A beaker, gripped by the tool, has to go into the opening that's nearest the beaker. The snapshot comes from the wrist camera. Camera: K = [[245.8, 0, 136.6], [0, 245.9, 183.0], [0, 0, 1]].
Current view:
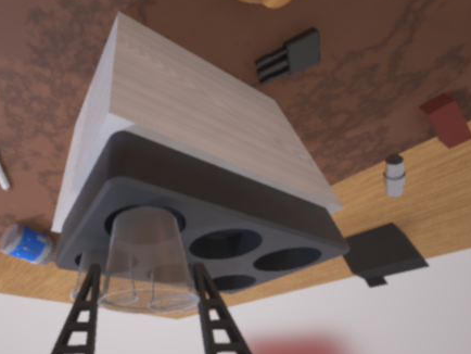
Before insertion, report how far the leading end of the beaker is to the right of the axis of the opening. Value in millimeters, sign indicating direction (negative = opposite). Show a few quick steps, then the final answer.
Leading end at (145, 224), opening at (145, 226)
Gap along the axis ≈ 0.8 mm
Pushed straight in, it lands at (145, 222)
Its miss has a component of 0.2 px to the right
Scale that way ≈ 2.22 px/mm
Offset = 0.2 / 2.22 = 0.1 mm
Final answer: 0.1
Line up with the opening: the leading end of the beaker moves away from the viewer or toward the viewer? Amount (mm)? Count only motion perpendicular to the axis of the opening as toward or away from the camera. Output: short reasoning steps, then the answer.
Leading end at (145, 224), opening at (145, 226)
Gap along the axis ≈ 0.8 mm
Pushed straight in, it lands at (145, 222)
Its miss has a component of 4.1 px toward the viewer
Scale that way ≈ 1.11 px/mm
Offset = 4.1 / 1.11 = 3.7 mm
Final answer: Away, 3.7 mm
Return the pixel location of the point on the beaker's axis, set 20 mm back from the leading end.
(146, 269)
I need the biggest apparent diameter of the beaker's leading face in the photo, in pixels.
63 px
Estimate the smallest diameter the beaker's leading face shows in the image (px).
31 px
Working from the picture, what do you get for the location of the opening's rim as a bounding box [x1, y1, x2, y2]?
[104, 203, 186, 244]
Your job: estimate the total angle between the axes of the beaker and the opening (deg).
0°
